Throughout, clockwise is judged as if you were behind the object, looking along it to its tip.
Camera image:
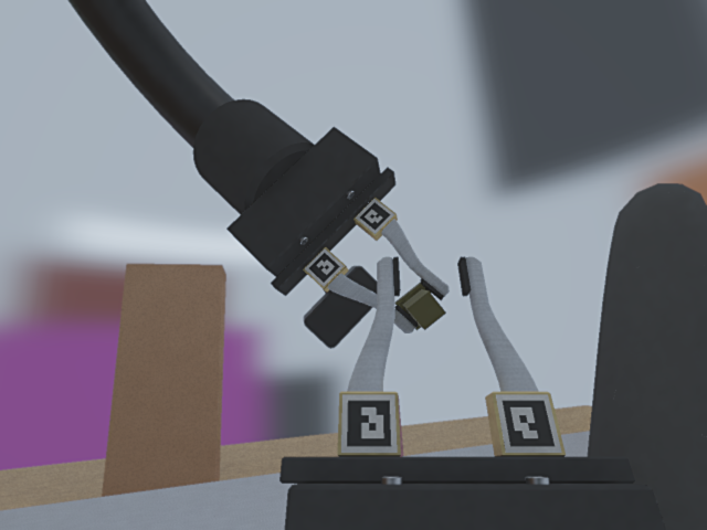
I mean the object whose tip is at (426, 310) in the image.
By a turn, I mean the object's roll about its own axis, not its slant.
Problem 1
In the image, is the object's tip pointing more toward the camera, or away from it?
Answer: Toward
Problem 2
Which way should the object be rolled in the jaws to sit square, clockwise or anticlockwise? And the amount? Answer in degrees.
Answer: Clockwise, 7°
